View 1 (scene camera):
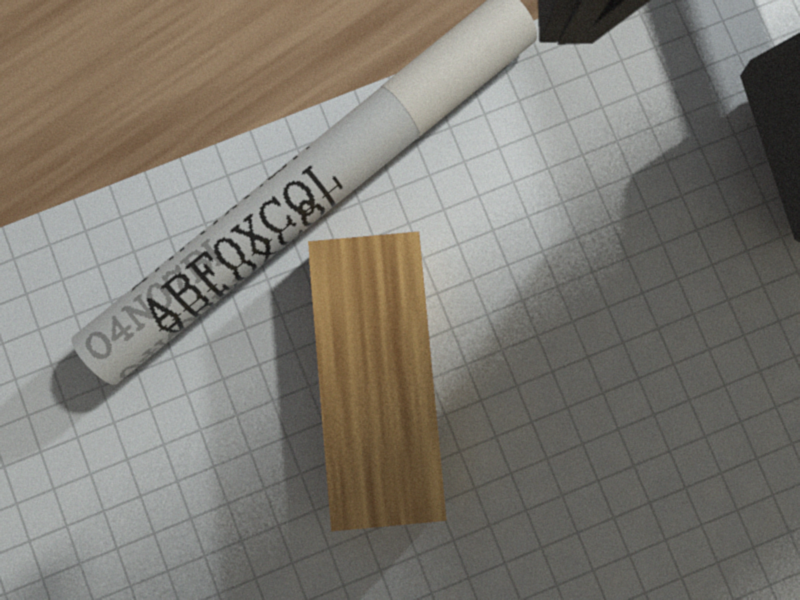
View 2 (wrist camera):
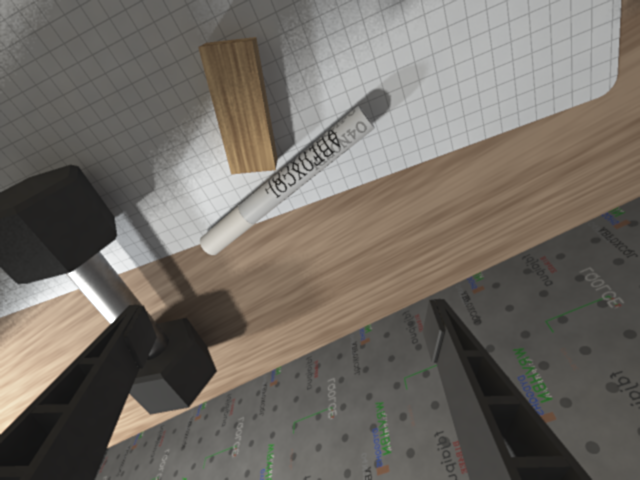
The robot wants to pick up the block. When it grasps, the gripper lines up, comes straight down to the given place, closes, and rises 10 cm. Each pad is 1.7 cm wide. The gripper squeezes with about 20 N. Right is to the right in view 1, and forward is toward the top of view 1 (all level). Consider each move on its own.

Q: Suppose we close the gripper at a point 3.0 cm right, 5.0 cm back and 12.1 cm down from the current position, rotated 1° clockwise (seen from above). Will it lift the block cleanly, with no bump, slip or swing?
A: Yes.

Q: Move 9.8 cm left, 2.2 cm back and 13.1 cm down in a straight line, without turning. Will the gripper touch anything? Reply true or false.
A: true

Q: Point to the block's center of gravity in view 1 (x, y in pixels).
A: (377, 378)

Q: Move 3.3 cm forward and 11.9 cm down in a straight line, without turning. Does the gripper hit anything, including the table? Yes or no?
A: Yes

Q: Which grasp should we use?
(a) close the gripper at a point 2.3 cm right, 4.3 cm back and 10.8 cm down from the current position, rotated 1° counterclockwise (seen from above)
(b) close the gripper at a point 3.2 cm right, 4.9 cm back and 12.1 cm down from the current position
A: (b)

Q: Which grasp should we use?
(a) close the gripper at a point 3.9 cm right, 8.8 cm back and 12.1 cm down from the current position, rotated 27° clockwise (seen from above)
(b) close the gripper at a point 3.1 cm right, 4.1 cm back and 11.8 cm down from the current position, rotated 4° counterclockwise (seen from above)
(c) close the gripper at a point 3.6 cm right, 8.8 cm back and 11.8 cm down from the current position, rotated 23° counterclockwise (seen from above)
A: (b)

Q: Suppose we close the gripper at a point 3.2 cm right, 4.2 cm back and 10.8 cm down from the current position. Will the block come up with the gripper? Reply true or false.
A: false

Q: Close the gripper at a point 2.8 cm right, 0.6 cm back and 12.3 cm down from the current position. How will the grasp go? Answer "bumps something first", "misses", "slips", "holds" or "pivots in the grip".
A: bumps something first
